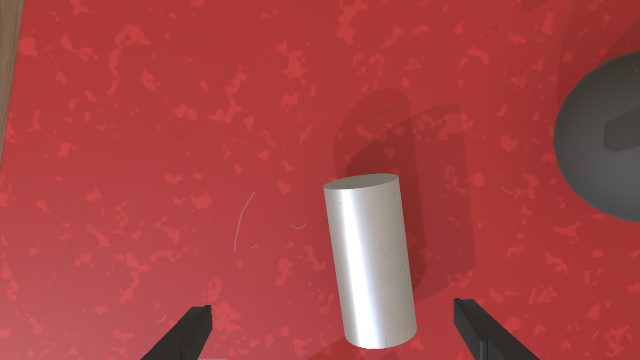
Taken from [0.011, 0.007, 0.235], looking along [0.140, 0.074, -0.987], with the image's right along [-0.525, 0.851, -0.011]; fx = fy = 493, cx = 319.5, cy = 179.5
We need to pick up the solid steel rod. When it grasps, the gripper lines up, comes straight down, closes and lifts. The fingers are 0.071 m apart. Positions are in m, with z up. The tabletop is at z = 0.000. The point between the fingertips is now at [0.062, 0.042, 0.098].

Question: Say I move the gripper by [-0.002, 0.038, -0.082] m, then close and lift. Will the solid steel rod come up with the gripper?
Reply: Yes.

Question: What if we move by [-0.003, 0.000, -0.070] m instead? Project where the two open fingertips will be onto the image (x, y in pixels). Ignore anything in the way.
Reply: [252, 241] and [416, 236]

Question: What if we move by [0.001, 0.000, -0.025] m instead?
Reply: [227, 287] and [432, 281]
